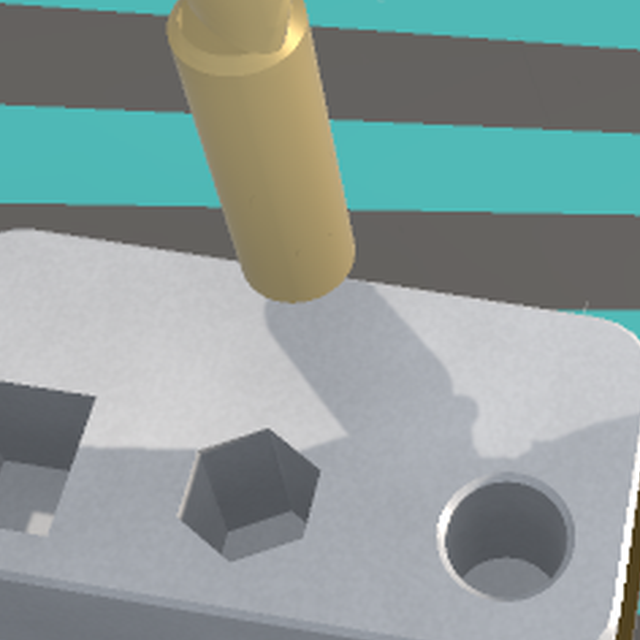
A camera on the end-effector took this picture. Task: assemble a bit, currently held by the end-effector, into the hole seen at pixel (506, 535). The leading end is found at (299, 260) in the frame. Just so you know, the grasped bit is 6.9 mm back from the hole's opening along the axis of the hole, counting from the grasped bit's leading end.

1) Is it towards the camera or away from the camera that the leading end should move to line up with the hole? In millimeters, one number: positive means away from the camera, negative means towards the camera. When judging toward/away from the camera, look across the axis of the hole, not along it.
-33

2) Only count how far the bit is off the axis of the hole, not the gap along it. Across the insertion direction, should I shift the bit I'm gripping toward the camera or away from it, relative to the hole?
I should shift it toward the camera.

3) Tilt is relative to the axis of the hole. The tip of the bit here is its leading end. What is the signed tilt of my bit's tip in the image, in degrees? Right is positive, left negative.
2.0°

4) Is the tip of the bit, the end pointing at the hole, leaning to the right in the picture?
Yes

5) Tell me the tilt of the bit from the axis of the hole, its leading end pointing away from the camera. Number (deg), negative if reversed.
-1.2

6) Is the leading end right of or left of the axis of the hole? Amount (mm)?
left, 19 mm
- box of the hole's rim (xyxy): [444, 478, 567, 594]
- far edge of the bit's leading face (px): (296, 223)
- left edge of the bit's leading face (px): (253, 266)
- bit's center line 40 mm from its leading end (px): (238, 26)
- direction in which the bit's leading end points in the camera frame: [0.00, 0.55, 0.84]
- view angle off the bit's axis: 34.0°
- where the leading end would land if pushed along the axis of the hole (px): (305, 291)
